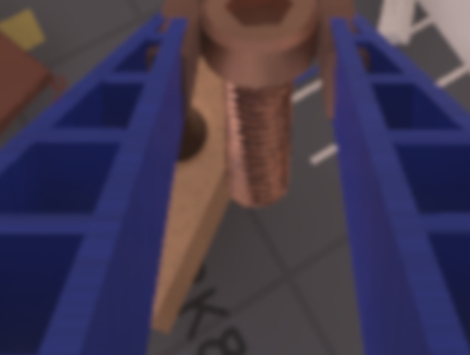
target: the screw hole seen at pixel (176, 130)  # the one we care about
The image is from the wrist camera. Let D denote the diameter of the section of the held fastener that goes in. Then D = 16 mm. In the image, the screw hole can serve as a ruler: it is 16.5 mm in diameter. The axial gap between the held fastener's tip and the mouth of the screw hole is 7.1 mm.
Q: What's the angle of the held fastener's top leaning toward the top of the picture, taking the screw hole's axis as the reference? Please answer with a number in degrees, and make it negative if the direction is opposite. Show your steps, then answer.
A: Lower end at (257, 182)
50 mm back along its center line: (258, 38)
If it were straight, that would be at (261, 127)
The difference has a component of 96.1 px toward the top of the picture
At about 4.71 px/mm, that's 96.1 / 4.71 = 20.4 mm
Its top leans asin(20.4 / 50) = 24° that way, so its lower end points toward the bottom of the picture
Answer: 24
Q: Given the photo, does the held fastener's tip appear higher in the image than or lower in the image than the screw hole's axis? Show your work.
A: Lower end at (257, 182), screw hole at (176, 130)
Gap along the axis ≈ 7.1 mm
Pushed straight in, it lands at (257, 188)
Its miss has a component of 57.0 px toward the bottom of the picture
Scale that way ≈ 3.81 px/mm
Offset = 57.0 / 3.81 = 15.0 mm
Answer: lower
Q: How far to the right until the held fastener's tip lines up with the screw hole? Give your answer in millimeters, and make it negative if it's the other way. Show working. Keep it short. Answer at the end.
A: Lower end at (257, 182), screw hole at (176, 130)
Gap along the axis ≈ 7.1 mm
Pushed straight in, it lands at (257, 188)
Its miss has a component of 82.5 px to the right
Scale that way ≈ 3.82 px/mm
Offset = 82.5 / 3.82 = 21.6 mm
Answer: -21.6
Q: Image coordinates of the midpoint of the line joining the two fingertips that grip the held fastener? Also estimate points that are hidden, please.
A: (258, 21)
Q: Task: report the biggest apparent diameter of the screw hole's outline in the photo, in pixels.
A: 63 px
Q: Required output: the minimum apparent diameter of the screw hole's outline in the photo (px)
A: 59 px
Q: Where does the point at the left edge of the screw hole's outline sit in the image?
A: (145, 130)
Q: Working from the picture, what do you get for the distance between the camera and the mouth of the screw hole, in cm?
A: 21.7 cm
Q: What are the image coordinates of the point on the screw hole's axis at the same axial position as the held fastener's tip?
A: (174, 122)
